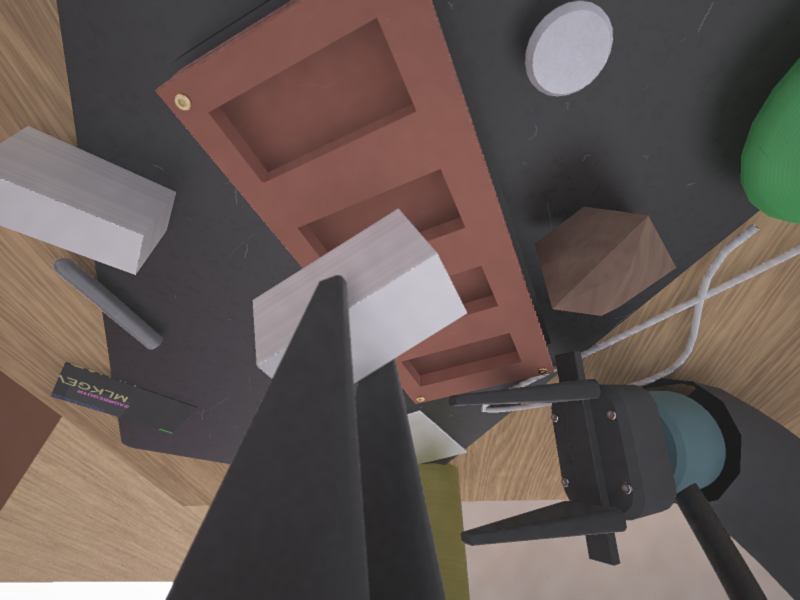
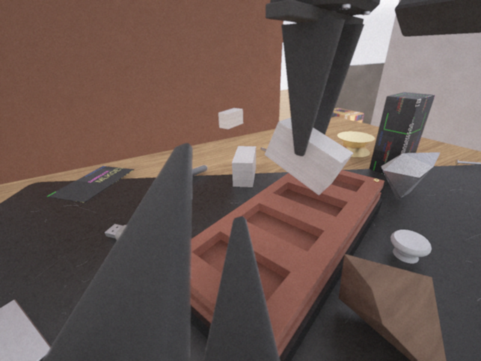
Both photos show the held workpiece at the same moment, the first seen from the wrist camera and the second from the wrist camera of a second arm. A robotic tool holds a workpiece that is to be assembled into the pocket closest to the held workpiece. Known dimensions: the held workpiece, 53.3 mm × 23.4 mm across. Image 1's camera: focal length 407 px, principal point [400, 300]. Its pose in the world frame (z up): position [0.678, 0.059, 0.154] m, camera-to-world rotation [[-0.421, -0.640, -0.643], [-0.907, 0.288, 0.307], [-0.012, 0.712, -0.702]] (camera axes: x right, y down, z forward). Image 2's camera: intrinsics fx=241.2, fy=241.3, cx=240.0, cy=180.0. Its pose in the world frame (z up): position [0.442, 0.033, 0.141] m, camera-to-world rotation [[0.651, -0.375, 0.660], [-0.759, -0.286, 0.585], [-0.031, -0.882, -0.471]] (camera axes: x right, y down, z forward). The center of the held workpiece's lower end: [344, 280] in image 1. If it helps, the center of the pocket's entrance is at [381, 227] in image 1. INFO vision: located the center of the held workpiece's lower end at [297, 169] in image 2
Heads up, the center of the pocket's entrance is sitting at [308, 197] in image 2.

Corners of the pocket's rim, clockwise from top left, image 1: [297, 227], [440, 168], [465, 227], [333, 274]
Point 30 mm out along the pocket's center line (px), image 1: [376, 285]
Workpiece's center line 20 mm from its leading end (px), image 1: [359, 314]
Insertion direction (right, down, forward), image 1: [0.01, -0.71, 0.70]
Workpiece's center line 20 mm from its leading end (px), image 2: [308, 149]
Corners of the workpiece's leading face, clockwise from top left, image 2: [264, 154], [279, 147], [331, 183], [318, 195]
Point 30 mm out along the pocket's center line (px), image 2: [312, 163]
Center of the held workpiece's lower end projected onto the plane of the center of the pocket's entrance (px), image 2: [295, 192]
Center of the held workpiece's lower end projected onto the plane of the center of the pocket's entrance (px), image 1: [350, 239]
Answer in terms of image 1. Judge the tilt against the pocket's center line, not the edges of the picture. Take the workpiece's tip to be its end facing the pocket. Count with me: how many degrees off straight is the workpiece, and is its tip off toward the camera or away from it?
14 degrees, away from the camera.
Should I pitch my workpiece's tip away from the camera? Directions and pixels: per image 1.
No.
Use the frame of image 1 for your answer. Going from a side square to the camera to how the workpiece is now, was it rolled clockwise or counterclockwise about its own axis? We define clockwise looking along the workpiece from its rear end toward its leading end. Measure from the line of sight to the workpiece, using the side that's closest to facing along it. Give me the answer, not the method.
Counterclockwise
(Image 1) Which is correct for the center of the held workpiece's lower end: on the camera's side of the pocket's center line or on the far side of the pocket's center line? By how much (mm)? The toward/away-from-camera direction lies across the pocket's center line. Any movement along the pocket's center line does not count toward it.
6.9 mm to the far side
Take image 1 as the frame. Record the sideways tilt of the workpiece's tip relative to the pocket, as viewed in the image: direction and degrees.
Left, 17°
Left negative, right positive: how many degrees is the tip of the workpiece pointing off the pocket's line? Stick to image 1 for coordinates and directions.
-17°
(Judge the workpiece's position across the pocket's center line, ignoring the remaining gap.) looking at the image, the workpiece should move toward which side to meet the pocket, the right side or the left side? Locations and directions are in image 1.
the right side
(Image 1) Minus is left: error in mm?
-10.3 mm
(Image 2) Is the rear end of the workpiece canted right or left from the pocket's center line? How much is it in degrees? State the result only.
20 degrees right
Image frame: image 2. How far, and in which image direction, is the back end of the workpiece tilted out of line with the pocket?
20° to the right
